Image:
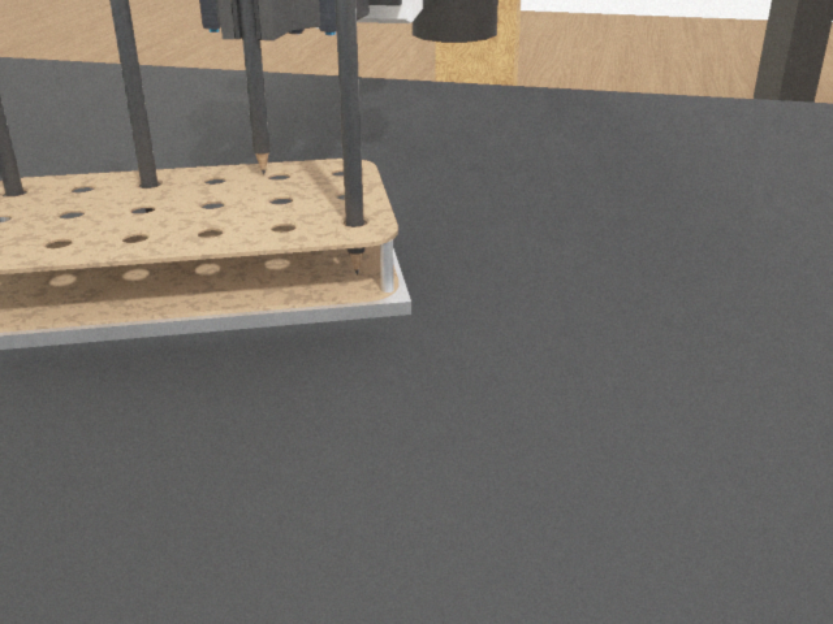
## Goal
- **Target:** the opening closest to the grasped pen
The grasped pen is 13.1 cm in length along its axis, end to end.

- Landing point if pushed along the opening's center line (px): [264, 177]
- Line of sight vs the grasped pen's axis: 69°
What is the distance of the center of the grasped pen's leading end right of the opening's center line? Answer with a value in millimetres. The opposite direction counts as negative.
-6.4
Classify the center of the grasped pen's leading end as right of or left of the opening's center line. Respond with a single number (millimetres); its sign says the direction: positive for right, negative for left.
-6.4
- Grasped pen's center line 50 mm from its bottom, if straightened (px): [252, 57]
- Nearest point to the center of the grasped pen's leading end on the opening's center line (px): [278, 173]
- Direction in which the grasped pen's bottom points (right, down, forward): [0.00, 0.87, 0.50]
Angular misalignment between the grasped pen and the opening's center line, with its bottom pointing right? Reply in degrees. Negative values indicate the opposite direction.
0
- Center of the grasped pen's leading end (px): [264, 174]
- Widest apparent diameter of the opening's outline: 22 px
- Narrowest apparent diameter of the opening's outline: 8 px
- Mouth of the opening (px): [279, 175]
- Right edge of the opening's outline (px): [290, 174]
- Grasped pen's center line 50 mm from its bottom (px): [253, 57]
